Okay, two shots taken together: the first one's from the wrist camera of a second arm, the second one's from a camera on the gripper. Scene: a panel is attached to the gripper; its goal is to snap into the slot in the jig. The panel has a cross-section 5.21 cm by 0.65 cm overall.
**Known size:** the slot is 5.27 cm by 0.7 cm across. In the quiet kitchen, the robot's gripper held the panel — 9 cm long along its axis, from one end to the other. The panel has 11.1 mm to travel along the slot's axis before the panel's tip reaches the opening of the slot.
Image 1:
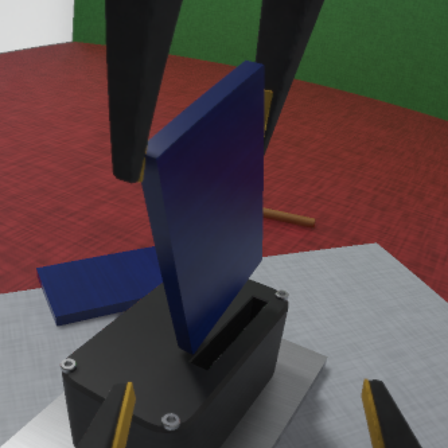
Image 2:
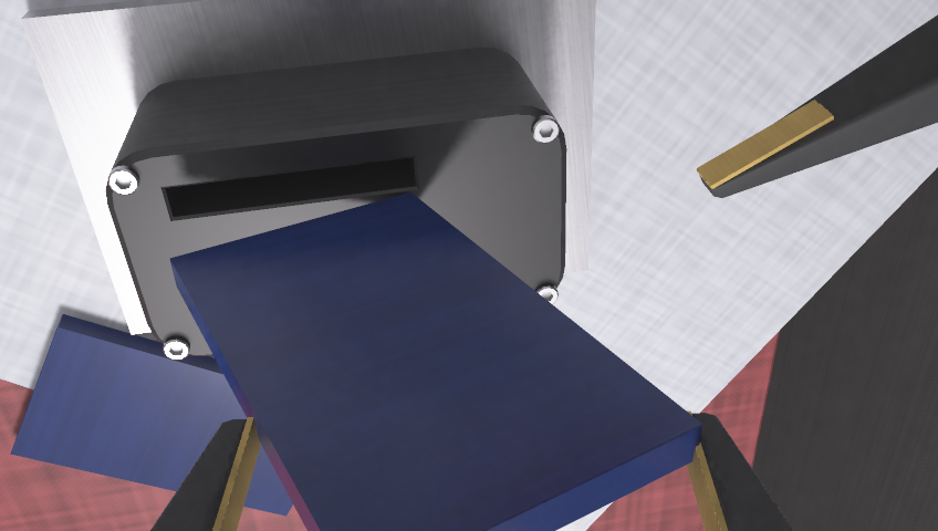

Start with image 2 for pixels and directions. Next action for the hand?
Tilt the panel's rear end 20 deg left and 6 deg away from the camera, pivoting on its tip. Shift the panel 1 mm left and 6 mm toward the camera. Then guide it straight in.
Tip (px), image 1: x=222, y=301
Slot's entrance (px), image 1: x=232, y=328
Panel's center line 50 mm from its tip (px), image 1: x=214, y=209
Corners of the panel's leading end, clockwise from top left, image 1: x=248, y=254, x=262, y=260, x=193, y=355, x=178, y=347
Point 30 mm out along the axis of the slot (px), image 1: x=241, y=265
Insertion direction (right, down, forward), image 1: [-0.13, 0.82, 0.55]
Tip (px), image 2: x=299, y=236
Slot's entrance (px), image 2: x=293, y=188
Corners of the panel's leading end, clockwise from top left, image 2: x=169, y=257, x=410, y=191, x=412, y=218, x=176, y=286
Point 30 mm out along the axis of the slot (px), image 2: x=292, y=261
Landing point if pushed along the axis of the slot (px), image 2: x=299, y=211
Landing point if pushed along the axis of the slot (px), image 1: x=219, y=324
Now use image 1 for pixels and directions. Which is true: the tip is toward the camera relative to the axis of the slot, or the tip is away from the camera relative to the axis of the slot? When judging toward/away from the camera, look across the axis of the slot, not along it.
Away
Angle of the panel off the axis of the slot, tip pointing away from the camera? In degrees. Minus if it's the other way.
20
